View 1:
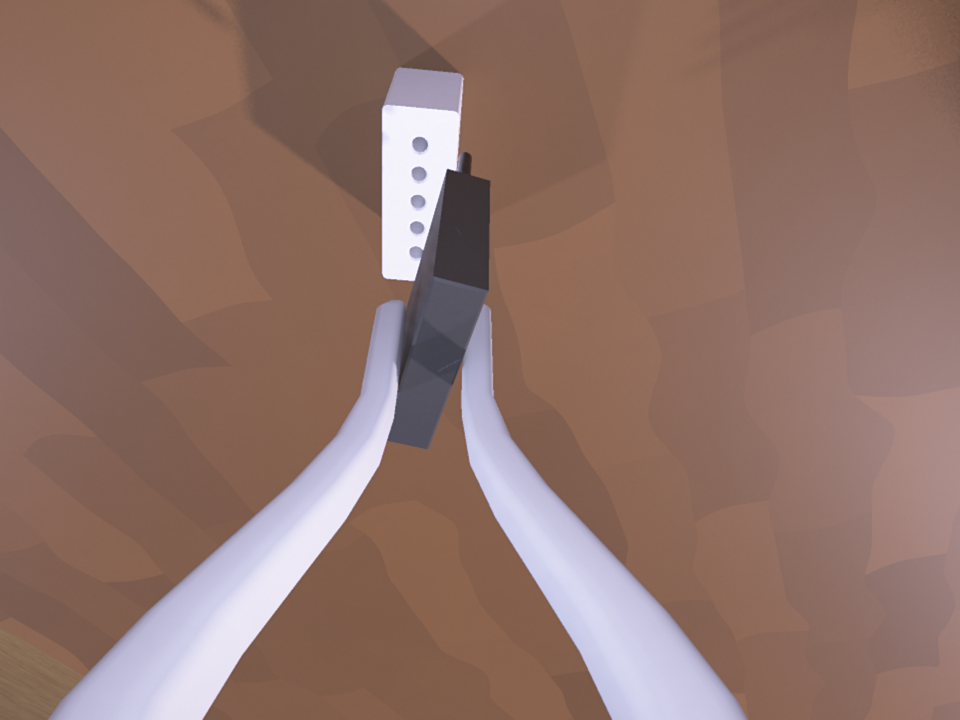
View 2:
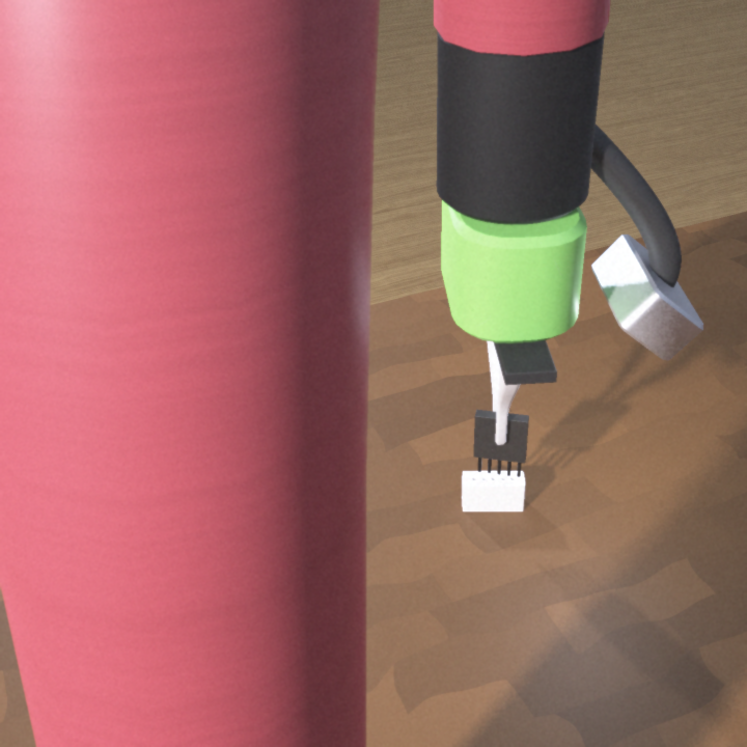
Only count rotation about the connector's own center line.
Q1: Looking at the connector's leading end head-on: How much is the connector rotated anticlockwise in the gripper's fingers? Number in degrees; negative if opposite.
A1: 17
